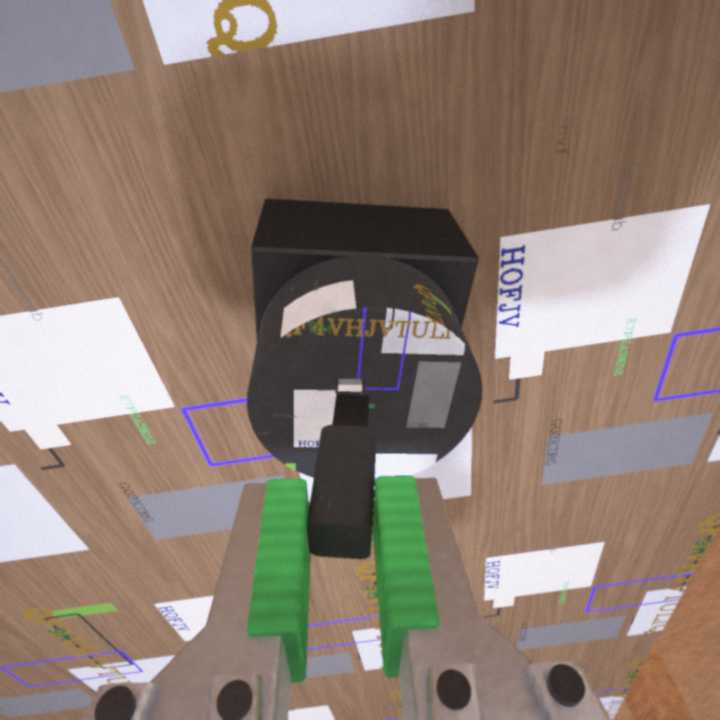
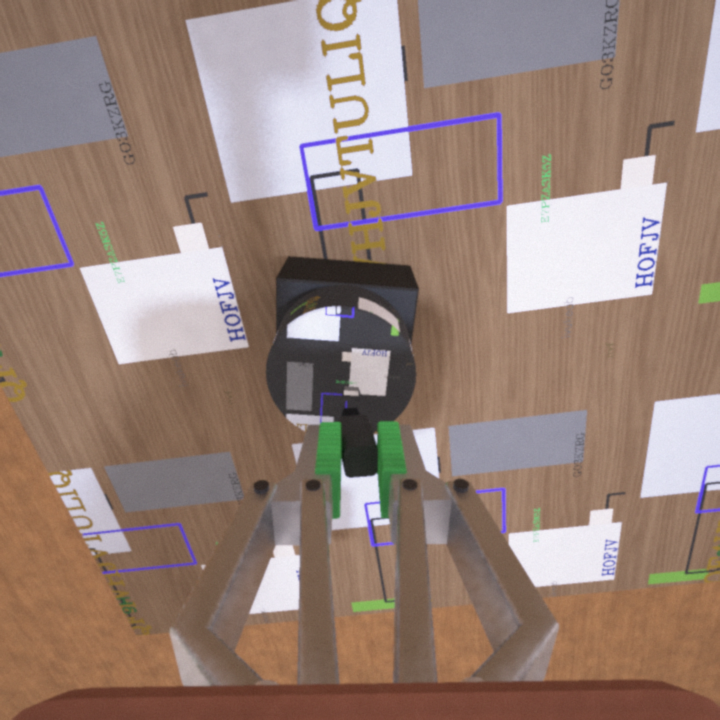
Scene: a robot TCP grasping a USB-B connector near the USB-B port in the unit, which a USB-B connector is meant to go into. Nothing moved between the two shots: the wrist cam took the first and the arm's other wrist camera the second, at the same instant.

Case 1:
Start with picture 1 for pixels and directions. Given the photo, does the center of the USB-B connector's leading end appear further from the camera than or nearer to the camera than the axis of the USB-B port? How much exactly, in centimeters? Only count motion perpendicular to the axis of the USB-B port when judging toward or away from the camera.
Nearer, 0.43 cm
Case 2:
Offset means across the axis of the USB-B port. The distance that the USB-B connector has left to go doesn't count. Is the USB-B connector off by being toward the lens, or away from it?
Toward the lens, 4.3 mm.
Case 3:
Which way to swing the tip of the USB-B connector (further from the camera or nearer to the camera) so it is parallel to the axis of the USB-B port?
Further
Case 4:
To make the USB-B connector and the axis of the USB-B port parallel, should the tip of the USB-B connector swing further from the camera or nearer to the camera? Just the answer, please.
Further
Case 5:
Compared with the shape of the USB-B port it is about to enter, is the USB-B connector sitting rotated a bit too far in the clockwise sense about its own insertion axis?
No
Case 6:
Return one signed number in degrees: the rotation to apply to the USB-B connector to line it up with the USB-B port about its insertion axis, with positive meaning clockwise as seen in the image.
4
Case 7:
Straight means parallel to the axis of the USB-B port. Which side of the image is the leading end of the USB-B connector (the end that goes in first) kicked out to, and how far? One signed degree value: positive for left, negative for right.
-7°
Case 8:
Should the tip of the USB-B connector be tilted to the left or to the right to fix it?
The tip should be tilted to the left.
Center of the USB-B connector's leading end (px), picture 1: (352, 404)
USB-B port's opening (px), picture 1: (350, 390)
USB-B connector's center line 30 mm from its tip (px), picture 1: (342, 514)
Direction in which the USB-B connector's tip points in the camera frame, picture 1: [0.06, -0.66, 0.75]
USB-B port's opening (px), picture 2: (351, 394)
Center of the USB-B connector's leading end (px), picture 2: (350, 415)
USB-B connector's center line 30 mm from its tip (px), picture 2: (359, 453)
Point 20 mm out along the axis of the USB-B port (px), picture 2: (350, 418)
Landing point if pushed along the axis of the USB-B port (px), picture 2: (351, 402)
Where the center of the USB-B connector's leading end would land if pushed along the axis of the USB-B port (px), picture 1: (350, 377)
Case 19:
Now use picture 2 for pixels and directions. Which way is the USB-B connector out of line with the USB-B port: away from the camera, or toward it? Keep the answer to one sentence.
It is out of line away from the camera.
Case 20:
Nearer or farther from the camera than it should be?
farther
